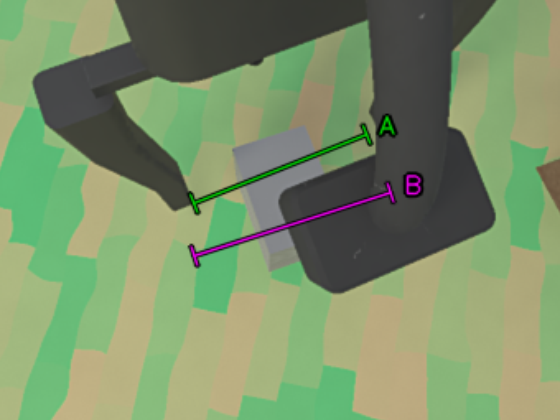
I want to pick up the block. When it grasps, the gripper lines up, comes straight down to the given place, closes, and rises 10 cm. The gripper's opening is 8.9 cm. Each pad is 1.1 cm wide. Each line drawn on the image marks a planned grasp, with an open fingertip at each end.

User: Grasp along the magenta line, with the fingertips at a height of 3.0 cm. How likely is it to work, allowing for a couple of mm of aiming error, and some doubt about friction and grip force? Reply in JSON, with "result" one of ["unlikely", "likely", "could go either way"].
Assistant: {"result": "likely"}
